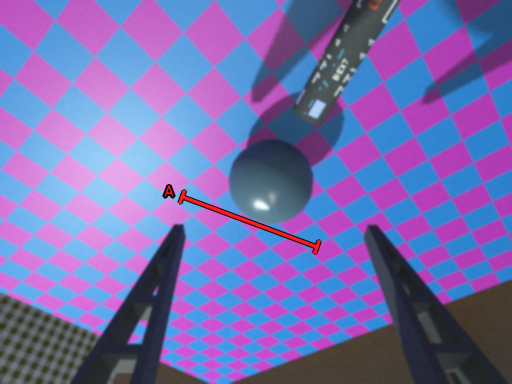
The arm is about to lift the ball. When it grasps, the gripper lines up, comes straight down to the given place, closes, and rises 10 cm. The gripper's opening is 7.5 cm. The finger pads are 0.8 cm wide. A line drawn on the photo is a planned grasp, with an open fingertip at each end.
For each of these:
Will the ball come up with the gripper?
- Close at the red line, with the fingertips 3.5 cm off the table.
No.
